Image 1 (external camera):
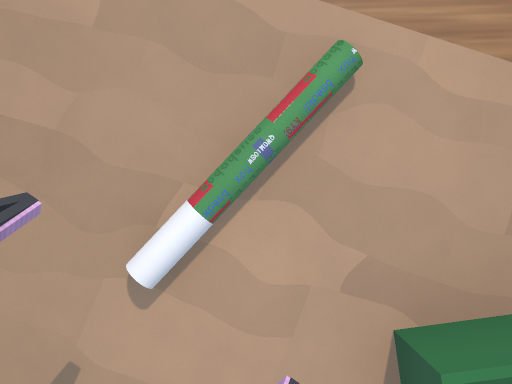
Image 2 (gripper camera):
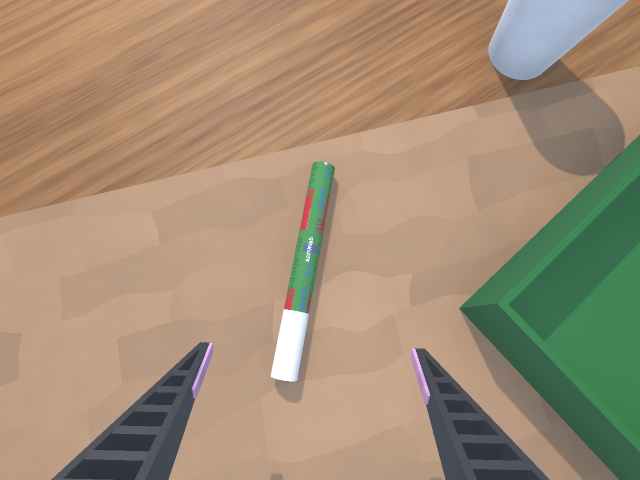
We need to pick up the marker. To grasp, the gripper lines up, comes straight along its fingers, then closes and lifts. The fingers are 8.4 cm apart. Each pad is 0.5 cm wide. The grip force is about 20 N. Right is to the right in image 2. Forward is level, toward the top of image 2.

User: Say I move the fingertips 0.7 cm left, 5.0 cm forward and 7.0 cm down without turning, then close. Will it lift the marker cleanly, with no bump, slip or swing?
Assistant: Yes.

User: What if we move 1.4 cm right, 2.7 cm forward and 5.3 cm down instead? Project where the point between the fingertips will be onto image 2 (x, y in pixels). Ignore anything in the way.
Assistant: (337, 296)

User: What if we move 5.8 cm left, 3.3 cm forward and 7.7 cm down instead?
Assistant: (224, 289)

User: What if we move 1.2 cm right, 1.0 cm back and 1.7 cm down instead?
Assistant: (337, 370)

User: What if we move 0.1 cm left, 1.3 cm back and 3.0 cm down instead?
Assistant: (309, 373)
